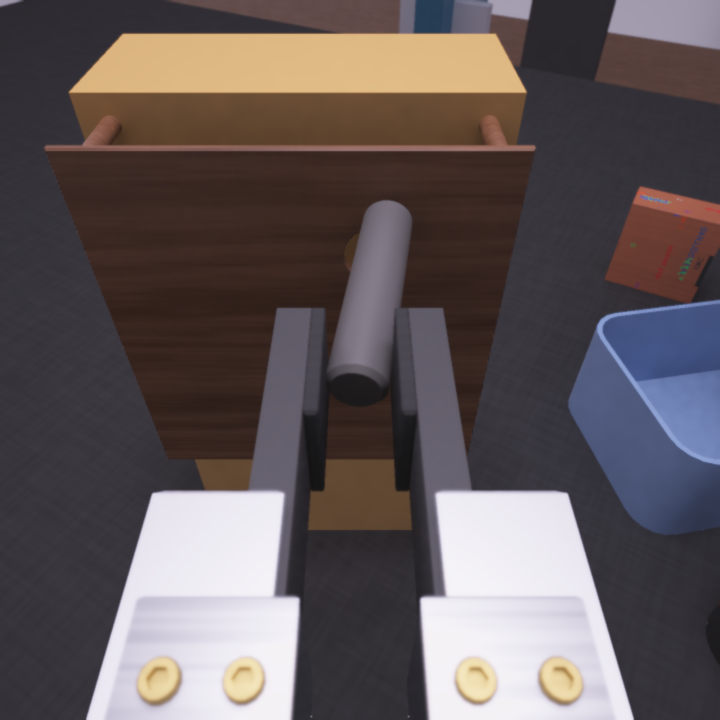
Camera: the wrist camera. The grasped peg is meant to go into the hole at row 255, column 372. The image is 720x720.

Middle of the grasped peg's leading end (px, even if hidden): (388, 219)
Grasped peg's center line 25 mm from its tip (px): (375, 289)
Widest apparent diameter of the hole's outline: 57 px
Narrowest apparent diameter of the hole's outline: 47 px
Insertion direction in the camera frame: [0.00, -0.71, 0.71]
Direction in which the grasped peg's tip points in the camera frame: [0.14, -0.74, 0.66]
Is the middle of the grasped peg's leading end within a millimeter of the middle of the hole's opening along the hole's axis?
Yes
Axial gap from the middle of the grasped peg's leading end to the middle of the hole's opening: 1 mm
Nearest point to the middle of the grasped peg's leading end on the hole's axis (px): (372, 257)
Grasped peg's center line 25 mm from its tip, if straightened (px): (392, 284)
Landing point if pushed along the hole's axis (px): (388, 217)
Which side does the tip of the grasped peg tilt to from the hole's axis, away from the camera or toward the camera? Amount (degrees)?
3 degrees toward
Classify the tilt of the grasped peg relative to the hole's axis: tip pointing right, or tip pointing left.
Right
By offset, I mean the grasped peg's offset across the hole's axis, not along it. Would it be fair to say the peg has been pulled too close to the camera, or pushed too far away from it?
pulled
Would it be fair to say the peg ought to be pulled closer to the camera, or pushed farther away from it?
pushed
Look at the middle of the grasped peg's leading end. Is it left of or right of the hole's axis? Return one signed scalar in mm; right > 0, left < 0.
4
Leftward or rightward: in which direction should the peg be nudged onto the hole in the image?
Leftward
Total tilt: 9 degrees
